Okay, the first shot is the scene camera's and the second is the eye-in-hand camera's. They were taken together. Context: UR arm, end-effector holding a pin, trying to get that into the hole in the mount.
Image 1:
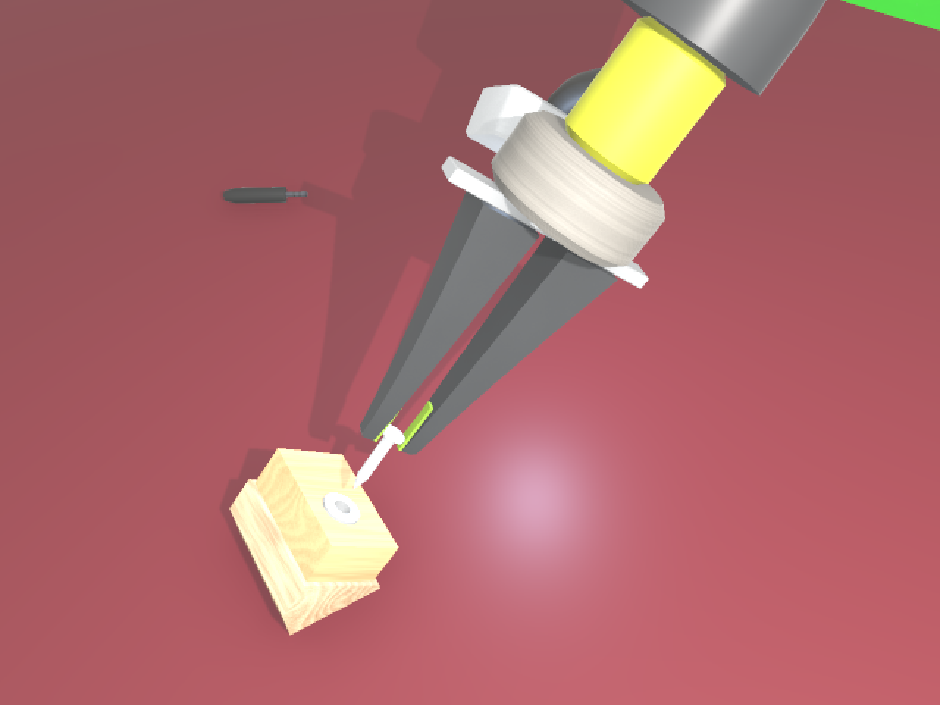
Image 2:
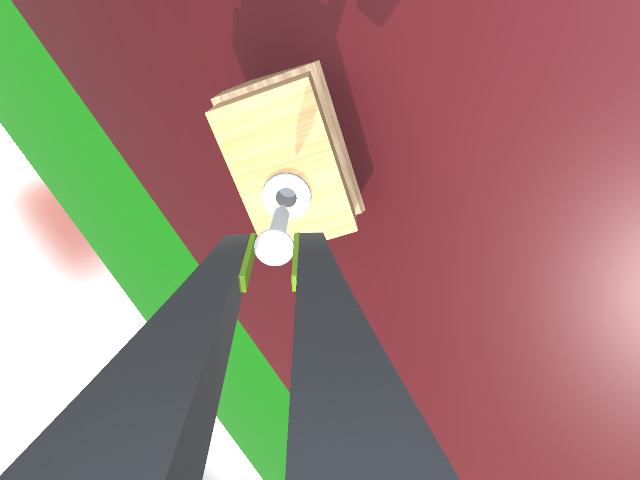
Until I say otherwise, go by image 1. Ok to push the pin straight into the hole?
Yes. It's lined up and straight, so push it straight in.
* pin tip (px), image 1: (353, 488)
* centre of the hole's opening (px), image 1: (342, 506)
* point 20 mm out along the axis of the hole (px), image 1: (365, 475)
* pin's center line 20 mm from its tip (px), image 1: (376, 456)
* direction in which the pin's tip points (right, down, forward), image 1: [-0.55, 0.75, 0.37]
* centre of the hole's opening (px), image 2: (286, 197)
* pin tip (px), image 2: (283, 205)
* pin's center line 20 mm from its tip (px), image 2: (278, 228)
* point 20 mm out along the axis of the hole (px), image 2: (281, 218)
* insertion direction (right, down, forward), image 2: [0.01, -0.43, 0.90]
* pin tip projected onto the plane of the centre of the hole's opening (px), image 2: (285, 195)
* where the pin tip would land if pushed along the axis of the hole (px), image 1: (341, 505)
